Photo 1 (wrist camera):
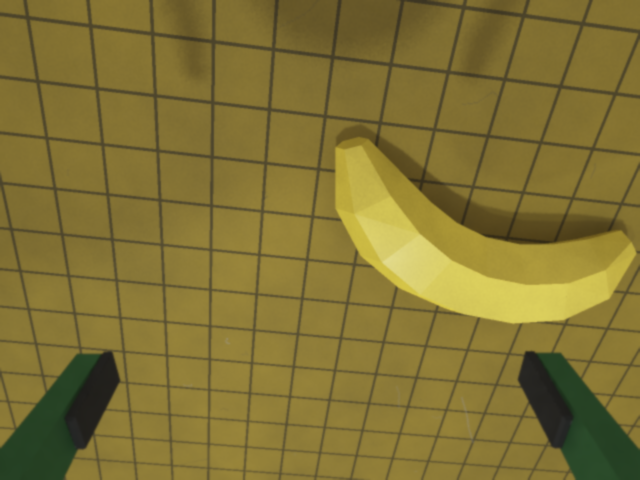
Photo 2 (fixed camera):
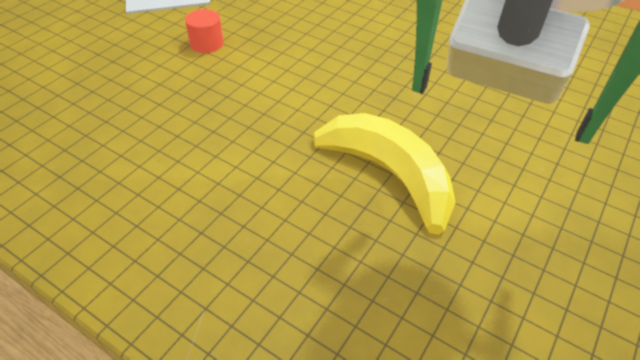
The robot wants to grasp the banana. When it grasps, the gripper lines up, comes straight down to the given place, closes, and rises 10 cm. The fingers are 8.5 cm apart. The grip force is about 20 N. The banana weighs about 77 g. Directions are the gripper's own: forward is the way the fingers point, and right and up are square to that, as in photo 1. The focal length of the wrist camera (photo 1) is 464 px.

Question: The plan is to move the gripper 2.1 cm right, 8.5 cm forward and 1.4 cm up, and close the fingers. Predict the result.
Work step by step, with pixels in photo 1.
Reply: Open fingertips: (258, 166) and (496, 166)
Their height above the table: 1.3 cm
Way in: clear.
The fingers overlap it by 0.8 cm from their tips.
They meet a corner or a slope.
That's too steep for friction to hold.
Answer: It slips out of the fingers as they lift.

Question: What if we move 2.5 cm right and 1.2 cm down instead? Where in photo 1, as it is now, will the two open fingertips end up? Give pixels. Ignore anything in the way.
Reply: (240, 406) and (620, 405)

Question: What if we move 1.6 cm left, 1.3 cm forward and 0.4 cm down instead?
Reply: (74, 337) and (428, 337)
